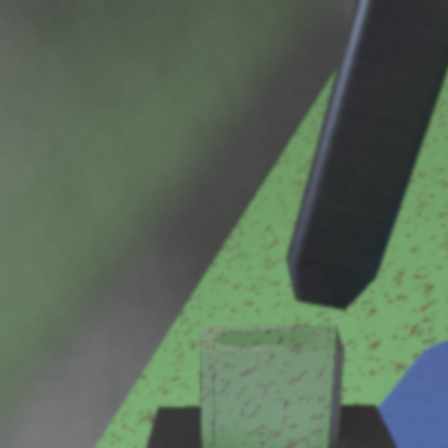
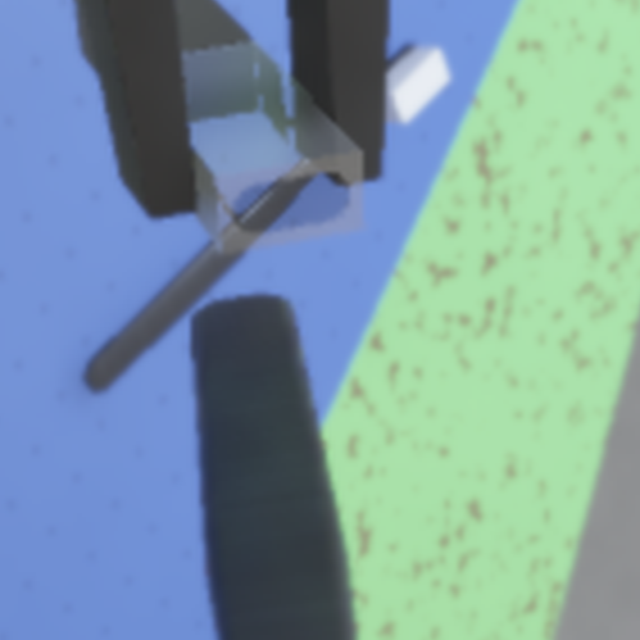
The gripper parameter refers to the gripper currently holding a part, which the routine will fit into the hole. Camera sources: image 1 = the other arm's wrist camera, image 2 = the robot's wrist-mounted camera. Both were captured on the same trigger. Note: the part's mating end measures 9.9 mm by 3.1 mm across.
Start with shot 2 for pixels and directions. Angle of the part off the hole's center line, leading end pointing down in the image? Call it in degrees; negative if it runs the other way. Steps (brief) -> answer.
Leading end at (240, 305)
50 mm back along its center line: (269, 513)
If it were straight, that would be at (416, 564)
The difference has a component of 60.2 px up in the image
At about 12.32 px/mm, that's 60.2 / 12.32 = 4.9 mm
Its tail end leans asin(4.9 / 50) = 6° that way, so its leading end points down in the image
Answer: 6
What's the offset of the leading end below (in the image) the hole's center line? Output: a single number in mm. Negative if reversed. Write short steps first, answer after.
Leading end at (240, 305), hole at (291, 203)
Gap along the axis ≈ 0.7 mm
Pushed straight in, it lands at (238, 302)
Its miss has a component of 93.9 px down in the image
Scale that way ≈ 10.79 px/mm
Offset = 93.9 / 10.79 = 8.7 mm
Answer: 8.7
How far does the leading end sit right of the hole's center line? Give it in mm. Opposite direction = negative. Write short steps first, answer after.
Leading end at (240, 305), hole at (291, 203)
Gap along the axis ≈ 0.7 mm
Pushed straight in, it lands at (238, 302)
Its miss has a component of 52.9 px left
Scale that way ≈ 10.36 px/mm
Offset = 52.9 / 10.36 = 5.1 mm
Answer: -5.1
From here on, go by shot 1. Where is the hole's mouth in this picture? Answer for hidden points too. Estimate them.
(270, 337)
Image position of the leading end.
(320, 302)
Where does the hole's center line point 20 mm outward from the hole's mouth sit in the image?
(276, 115)
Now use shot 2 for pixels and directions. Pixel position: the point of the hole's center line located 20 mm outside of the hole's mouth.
(359, 285)
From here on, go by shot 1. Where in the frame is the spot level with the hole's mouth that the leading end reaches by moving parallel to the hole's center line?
(320, 309)
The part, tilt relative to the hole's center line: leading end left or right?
left
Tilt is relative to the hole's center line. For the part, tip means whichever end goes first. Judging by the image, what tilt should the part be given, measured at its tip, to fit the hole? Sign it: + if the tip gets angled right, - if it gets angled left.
13°
